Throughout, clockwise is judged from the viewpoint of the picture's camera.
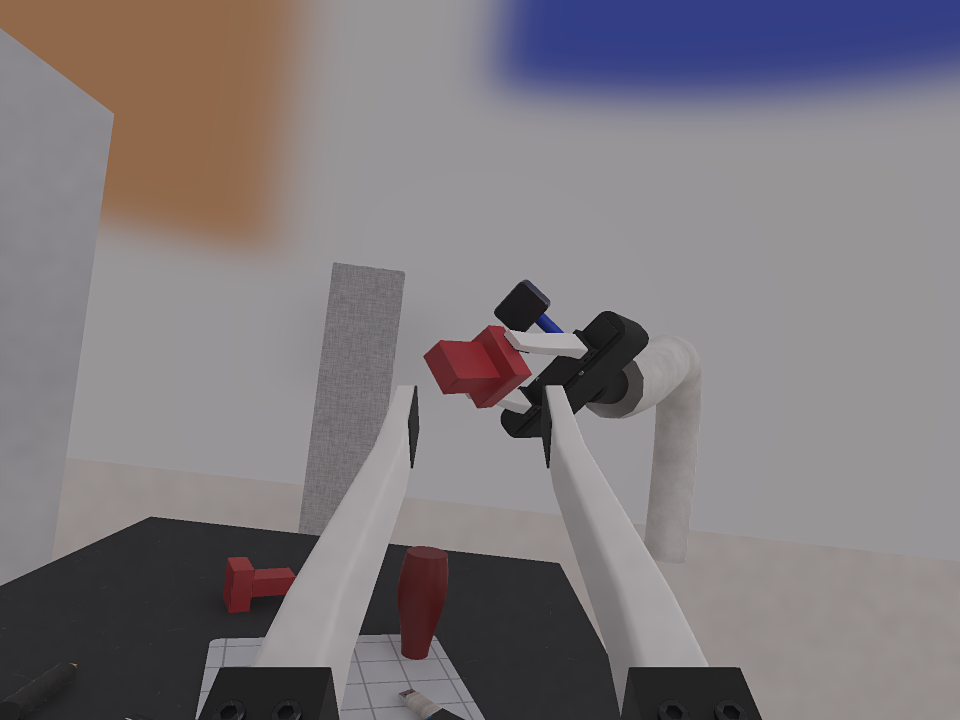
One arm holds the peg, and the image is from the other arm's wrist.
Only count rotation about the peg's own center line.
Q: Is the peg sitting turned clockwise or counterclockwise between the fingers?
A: Clockwise
